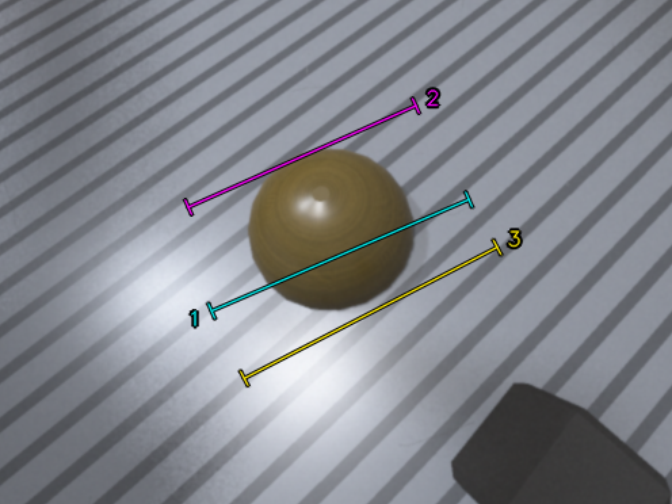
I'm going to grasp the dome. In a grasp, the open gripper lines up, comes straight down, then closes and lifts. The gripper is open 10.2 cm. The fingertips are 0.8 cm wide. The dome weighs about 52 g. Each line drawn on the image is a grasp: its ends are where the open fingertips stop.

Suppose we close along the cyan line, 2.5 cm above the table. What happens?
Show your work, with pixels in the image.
Open fingertips: (211, 311) and (468, 199)
Way in: clear.
The fingers overlap it by 0.6 cm from their tips.
They meet a corner or a slope.
That's too steep for friction to hold.
Answer: It slips out of the fingers as they lift.
